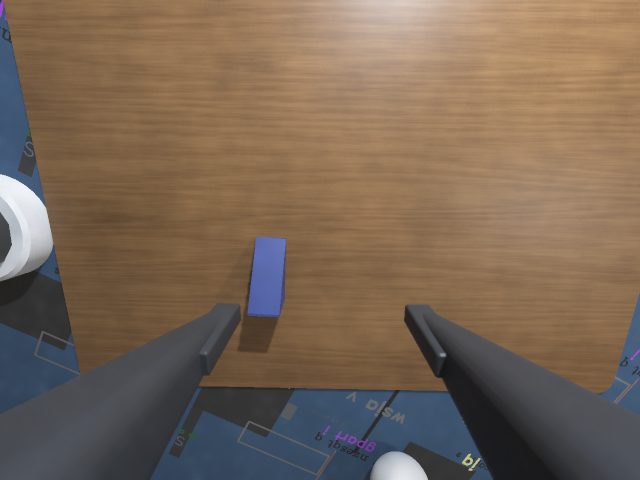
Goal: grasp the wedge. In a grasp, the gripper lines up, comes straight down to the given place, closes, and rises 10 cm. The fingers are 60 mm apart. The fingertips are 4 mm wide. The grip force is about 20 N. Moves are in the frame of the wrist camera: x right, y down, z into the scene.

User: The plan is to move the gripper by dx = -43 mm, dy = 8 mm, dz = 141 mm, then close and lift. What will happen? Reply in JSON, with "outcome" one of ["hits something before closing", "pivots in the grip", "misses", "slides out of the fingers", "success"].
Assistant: {"outcome": "success"}

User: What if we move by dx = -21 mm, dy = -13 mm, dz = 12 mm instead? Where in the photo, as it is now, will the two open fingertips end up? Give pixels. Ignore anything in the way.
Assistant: (197, 273) and (343, 274)

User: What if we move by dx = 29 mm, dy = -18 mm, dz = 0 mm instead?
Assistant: (319, 262) and (483, 263)

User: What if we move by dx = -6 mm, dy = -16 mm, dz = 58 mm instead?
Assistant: (259, 258) and (363, 258)

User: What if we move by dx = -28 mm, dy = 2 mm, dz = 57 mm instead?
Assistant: (220, 289) and (324, 289)

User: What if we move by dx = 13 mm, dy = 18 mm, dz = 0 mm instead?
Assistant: (276, 362) and (440, 363)

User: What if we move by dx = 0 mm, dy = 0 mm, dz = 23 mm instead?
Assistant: (255, 298) and (388, 299)

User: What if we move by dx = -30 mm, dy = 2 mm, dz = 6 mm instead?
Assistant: (169, 313) and (323, 314)
